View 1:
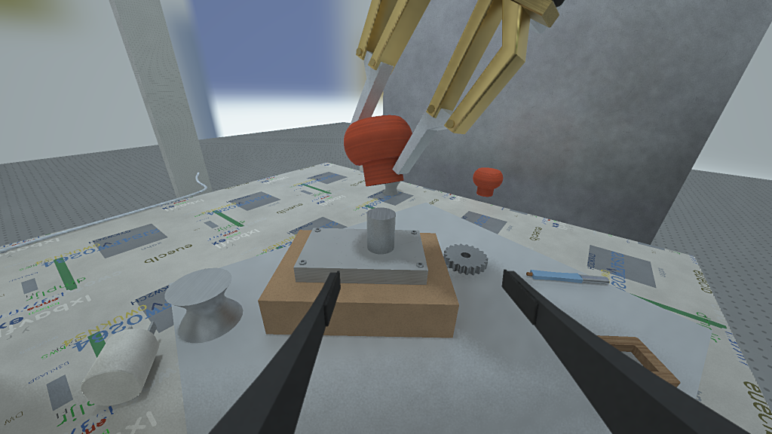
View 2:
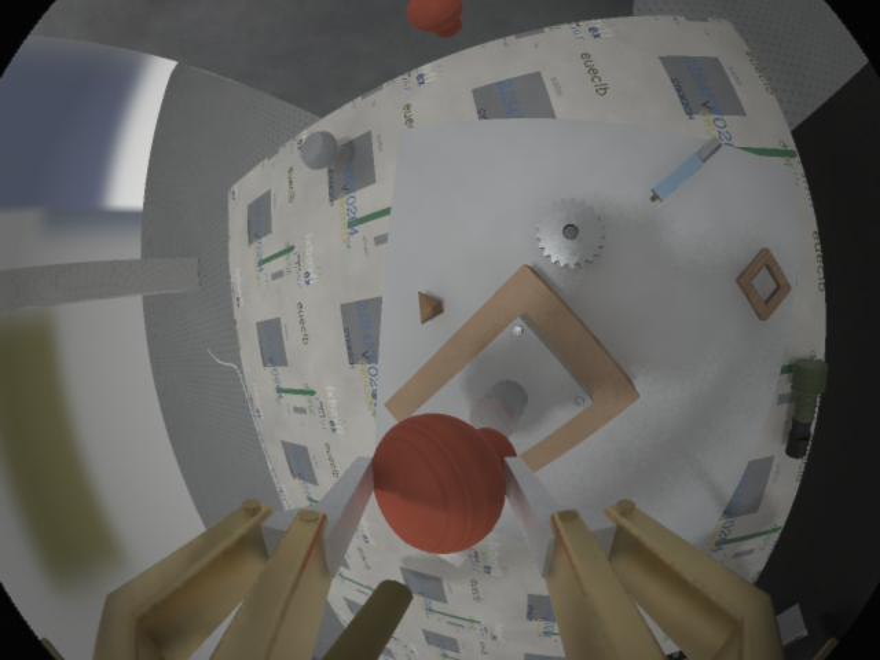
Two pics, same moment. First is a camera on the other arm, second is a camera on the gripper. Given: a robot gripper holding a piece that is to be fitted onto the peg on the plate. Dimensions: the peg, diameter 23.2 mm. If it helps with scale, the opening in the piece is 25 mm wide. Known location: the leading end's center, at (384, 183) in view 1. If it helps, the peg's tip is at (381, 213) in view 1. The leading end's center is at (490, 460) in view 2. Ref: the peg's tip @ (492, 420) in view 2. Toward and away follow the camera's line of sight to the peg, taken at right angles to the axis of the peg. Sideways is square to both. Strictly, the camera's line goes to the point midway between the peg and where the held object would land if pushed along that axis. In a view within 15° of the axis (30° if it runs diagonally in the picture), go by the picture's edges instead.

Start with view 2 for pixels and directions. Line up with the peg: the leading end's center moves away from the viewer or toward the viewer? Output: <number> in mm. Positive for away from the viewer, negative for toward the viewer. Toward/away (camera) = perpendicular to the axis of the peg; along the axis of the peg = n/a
-0.6
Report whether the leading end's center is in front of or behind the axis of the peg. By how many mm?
0.6 mm behind
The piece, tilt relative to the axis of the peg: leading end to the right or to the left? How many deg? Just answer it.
22° right
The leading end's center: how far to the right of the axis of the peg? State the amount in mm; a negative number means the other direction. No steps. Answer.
9.0
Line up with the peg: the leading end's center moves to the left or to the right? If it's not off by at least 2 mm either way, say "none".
left
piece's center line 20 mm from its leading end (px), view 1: (380, 155)
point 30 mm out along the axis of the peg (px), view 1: (382, 177)
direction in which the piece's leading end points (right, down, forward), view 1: [0.16, 0.98, 0.12]
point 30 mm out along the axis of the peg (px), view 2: (470, 449)
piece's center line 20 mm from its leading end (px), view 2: (454, 476)
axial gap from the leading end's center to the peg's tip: 28.2 mm
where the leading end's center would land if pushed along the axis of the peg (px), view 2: (507, 431)
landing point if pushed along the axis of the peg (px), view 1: (383, 218)
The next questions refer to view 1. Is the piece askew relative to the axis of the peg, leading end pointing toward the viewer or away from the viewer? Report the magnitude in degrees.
20° toward
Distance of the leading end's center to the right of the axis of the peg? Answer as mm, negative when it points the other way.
2.2
